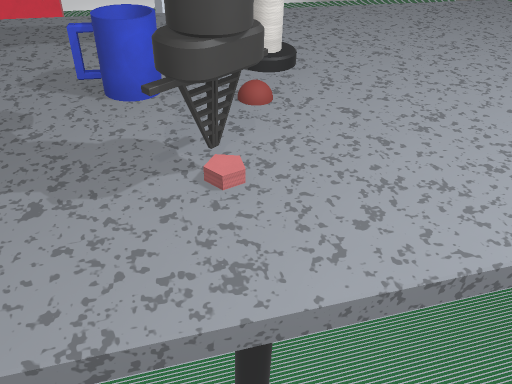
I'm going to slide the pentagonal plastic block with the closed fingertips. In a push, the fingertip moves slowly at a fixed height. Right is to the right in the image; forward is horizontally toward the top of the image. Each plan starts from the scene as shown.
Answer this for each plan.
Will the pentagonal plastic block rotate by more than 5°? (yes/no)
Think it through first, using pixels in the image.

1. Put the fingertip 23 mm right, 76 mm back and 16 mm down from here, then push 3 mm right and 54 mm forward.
Center of mass: (225, 171)
Path: (235, 212) to (241, 174)
Looking along the push, its line passes 15 mm right of the center of mass.
Pushing on the right turns it counterclockwise.
Answer: yes

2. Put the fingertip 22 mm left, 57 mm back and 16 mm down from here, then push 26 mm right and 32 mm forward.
Center of mass: (225, 171)
Path: (182, 196) to (216, 175)
The line of the push goes through the center of mass.
That leaves almost no lever to turn it.
Answer: no

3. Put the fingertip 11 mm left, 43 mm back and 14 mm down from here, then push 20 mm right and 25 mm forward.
Center of mass: (225, 171)
Path: (197, 185) to (223, 170)
The line of the push goes through the center of mass.
That leaves almost no lever to turn it.
Answer: no

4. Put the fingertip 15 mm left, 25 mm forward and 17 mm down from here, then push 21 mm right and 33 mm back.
Center of mass: (225, 171)
Path: (201, 148) to (220, 166)
The line of the push goes through the center of mass.
That leaves almost no lever to turn it.
Answer: no
